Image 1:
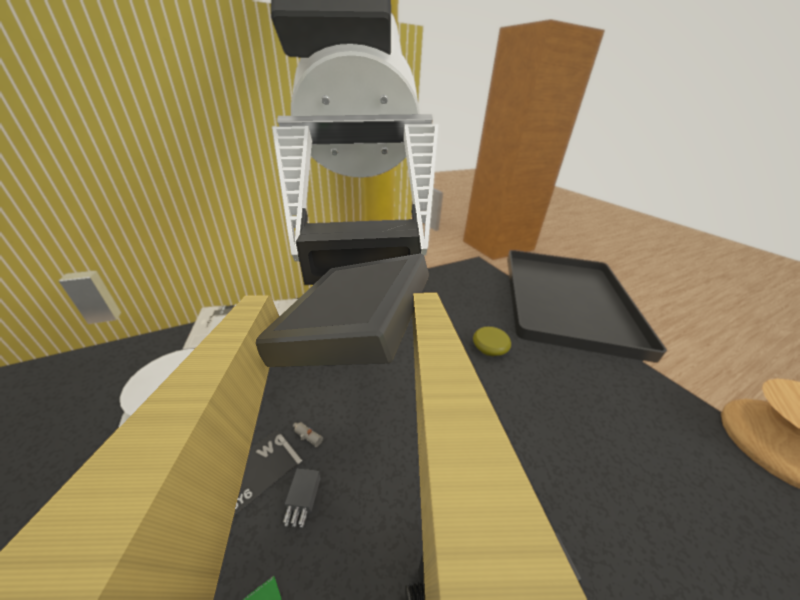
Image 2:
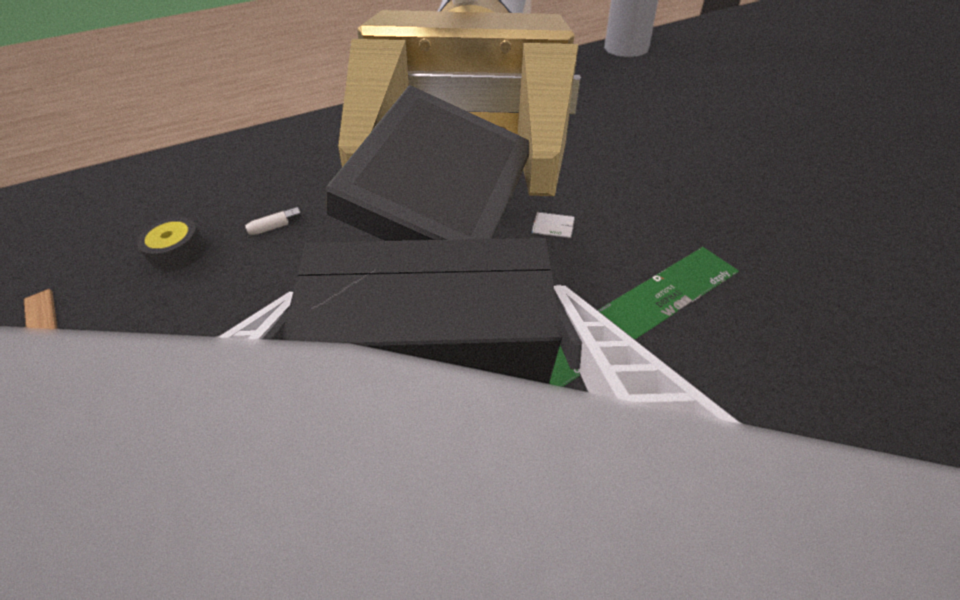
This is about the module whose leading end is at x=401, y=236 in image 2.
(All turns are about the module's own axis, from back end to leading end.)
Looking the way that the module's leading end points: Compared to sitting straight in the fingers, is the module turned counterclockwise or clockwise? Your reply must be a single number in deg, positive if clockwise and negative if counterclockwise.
-16
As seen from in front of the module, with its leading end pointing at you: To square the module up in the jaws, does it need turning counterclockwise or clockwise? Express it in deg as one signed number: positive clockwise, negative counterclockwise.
-16
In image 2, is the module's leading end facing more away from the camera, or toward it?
toward
